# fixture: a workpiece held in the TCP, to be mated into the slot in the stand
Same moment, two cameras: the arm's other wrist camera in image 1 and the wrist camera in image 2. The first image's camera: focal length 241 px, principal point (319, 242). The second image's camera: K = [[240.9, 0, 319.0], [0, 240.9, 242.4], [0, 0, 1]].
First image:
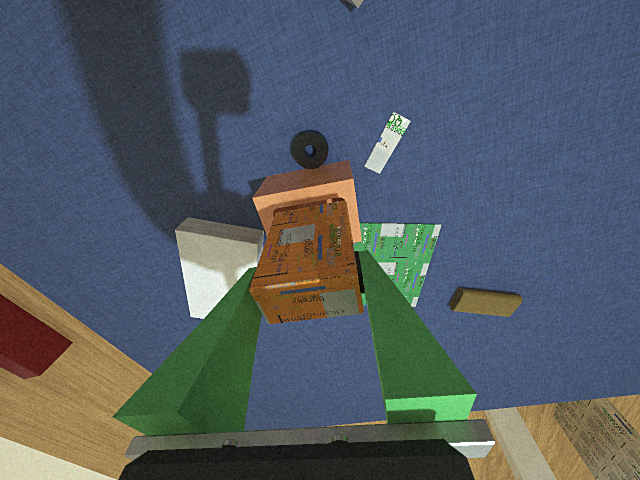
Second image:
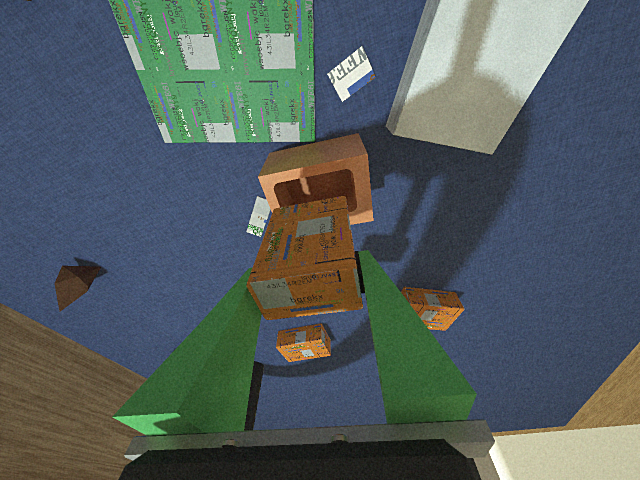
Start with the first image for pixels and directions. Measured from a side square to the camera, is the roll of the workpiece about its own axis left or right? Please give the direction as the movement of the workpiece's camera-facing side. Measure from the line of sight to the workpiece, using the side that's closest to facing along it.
left
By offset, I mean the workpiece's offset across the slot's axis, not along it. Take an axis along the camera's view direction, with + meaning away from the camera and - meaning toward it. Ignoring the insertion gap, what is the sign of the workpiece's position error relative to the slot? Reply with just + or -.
-
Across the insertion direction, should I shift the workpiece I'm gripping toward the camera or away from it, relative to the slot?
I should shift it away from the camera.
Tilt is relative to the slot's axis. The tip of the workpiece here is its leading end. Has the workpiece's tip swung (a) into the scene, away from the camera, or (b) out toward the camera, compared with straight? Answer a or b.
b
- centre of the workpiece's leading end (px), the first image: (314, 223)
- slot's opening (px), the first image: (312, 222)
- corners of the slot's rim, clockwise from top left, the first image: (270, 209), (345, 196), (351, 235), (283, 245)
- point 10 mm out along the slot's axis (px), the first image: (311, 228)
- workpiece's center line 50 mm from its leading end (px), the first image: (311, 263)
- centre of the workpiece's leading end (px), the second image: (312, 219)
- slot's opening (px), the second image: (316, 197)
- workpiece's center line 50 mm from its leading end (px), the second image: (309, 258)
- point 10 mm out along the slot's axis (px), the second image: (316, 203)
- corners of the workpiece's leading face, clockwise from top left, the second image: (272, 208), (345, 195), (351, 229), (284, 240)
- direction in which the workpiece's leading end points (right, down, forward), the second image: [0.02, -0.59, 0.81]
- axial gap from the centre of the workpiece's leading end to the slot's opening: 19 mm
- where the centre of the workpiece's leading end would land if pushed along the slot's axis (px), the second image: (313, 207)
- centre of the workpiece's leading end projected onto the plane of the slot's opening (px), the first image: (315, 213)
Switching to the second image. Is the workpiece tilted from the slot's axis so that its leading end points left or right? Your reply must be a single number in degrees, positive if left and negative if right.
-1
